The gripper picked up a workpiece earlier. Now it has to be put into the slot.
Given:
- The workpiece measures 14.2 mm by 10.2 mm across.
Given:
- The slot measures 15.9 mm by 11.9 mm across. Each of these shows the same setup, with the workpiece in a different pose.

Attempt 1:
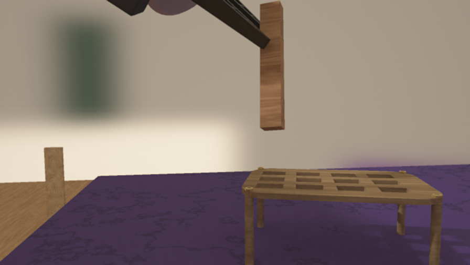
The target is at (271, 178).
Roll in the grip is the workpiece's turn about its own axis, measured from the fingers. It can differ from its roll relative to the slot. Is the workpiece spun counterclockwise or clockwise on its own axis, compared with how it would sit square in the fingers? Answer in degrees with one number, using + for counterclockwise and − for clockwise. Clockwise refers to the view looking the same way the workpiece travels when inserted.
+12
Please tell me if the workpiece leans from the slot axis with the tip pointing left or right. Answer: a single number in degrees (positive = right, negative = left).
+1
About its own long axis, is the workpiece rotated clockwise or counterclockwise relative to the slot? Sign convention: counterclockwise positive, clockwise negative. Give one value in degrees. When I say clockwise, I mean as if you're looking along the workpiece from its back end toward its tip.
-11
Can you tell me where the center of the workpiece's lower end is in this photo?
(272, 128)
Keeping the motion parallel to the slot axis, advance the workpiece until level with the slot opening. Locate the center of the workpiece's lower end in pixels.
(272, 176)
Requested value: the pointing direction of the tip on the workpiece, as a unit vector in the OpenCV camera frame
[-0.01, 0.98, -0.20]

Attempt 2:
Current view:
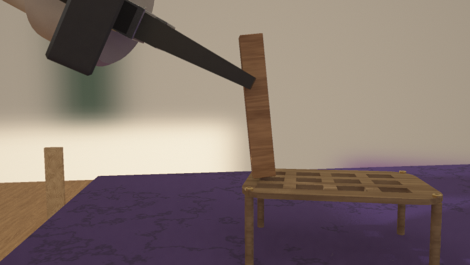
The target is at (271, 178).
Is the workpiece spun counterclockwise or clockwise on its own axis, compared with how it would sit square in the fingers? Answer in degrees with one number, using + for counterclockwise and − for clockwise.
+13
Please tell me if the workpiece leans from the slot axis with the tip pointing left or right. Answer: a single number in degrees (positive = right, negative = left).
+5
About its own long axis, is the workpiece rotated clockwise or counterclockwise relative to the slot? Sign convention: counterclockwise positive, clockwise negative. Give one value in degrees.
+14
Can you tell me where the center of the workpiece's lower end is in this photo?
(263, 175)
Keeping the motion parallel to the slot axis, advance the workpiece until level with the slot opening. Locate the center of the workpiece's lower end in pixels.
(263, 178)
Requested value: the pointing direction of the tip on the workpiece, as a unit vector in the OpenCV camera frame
[0.10, 0.99, 0.09]
